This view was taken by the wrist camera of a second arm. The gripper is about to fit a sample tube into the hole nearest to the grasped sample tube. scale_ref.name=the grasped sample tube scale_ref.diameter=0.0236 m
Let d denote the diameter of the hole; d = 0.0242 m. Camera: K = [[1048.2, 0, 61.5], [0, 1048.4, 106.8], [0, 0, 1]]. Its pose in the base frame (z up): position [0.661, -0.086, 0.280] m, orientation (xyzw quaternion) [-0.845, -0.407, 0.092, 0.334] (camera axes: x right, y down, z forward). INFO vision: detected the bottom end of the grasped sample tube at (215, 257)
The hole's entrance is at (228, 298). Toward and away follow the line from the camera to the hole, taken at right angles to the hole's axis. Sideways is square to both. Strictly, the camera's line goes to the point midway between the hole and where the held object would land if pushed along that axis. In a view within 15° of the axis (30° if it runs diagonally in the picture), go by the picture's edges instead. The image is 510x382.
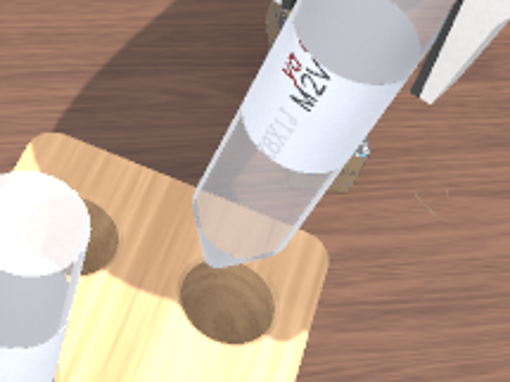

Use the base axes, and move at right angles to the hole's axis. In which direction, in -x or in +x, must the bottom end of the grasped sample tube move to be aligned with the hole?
+x
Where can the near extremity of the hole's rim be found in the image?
(212, 336)
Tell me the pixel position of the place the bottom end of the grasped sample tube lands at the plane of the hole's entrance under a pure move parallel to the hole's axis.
(201, 288)
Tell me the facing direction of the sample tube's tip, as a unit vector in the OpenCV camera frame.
[-0.18, 0.58, 0.79]
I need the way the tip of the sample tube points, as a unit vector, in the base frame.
[-0.09, -0.01, -1.00]
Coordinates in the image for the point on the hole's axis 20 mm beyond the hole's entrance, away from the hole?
(248, 255)
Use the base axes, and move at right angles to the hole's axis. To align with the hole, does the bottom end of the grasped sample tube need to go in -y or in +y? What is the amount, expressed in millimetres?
+y, 3.6 mm
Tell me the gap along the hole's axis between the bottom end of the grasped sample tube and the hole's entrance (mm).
15.0 mm
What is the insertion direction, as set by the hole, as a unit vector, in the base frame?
[0.00, 0.00, -1.00]
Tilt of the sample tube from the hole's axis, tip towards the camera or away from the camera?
Away
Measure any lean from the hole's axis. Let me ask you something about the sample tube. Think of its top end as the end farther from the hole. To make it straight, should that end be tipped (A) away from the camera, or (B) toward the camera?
A
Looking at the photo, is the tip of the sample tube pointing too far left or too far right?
It's pointing too far left.
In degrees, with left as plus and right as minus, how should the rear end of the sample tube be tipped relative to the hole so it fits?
+5°
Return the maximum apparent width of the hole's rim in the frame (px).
99 px
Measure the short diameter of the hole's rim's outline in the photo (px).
80 px
